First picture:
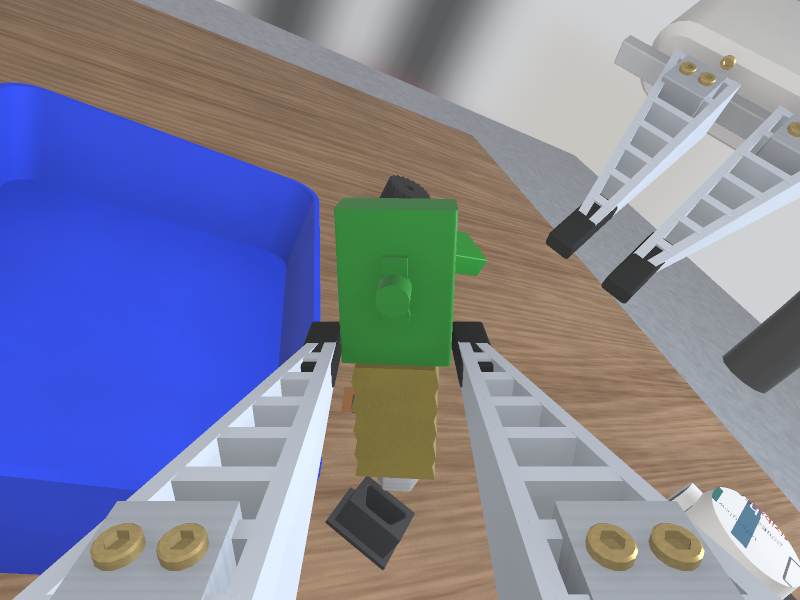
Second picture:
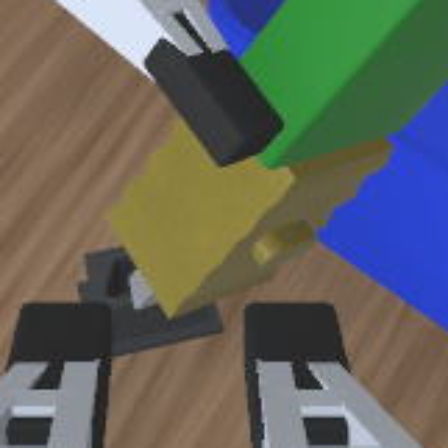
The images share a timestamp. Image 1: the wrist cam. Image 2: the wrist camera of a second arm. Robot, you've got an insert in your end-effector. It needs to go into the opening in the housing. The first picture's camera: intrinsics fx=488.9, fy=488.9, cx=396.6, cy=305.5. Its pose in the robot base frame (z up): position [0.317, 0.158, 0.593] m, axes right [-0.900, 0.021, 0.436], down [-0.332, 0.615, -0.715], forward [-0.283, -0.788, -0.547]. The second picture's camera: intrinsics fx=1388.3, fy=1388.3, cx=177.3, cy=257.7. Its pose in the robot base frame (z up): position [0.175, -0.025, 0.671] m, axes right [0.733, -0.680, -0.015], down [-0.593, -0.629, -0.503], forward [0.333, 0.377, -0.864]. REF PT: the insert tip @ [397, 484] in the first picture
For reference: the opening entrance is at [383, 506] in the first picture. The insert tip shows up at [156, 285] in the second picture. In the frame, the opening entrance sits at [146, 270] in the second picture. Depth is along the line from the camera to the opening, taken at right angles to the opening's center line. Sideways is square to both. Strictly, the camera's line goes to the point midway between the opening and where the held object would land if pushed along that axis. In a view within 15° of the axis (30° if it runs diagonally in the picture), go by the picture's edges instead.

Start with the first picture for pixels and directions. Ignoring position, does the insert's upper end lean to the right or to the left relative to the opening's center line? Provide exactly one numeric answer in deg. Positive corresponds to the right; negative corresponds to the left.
-29
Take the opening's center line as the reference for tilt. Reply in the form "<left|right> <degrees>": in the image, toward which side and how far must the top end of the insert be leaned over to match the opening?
right 29
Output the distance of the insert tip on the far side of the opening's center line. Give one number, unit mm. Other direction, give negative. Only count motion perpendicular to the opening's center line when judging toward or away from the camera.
6.3
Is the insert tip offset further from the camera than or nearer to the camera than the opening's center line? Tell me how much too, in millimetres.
6.3 mm further
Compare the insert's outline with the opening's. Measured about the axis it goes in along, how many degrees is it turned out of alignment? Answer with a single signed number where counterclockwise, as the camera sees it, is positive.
+20 degrees
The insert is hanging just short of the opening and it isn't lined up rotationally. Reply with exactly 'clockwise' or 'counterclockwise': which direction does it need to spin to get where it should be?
clockwise
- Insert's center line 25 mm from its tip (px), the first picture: [397, 423]
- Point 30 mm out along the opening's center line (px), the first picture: [425, 457]
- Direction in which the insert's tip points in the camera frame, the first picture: [0.00, 0.92, 0.40]
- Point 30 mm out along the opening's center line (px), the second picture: [140, 178]
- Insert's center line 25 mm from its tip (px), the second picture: [226, 206]
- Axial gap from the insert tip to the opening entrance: 5.4 mm
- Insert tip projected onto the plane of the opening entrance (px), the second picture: [157, 300]
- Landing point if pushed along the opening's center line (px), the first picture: [390, 492]
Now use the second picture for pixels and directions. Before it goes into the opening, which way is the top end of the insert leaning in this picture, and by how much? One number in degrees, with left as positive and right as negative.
-29°
